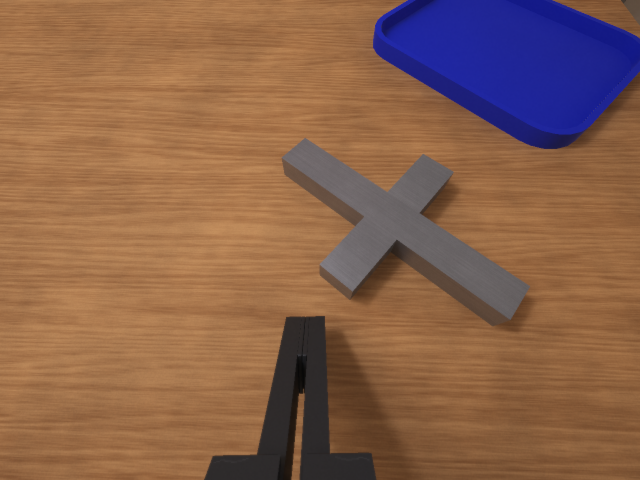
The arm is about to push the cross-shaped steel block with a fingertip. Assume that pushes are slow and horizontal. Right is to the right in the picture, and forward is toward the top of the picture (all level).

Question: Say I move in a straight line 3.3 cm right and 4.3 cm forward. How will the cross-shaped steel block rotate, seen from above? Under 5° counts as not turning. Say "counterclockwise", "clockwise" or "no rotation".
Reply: no rotation
